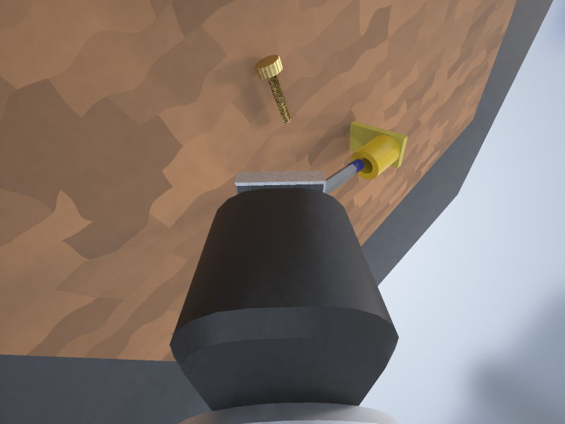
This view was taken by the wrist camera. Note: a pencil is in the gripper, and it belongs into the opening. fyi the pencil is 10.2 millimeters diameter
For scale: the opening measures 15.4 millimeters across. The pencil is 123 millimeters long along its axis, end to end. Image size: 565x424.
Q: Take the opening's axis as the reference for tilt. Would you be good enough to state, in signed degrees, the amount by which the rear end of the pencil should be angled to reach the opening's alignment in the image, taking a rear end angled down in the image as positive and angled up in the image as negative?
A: +2°
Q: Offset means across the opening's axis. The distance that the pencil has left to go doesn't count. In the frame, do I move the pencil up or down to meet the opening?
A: down
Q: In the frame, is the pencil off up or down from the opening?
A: up
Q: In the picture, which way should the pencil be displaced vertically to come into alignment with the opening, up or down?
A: Down
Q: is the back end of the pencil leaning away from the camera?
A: no
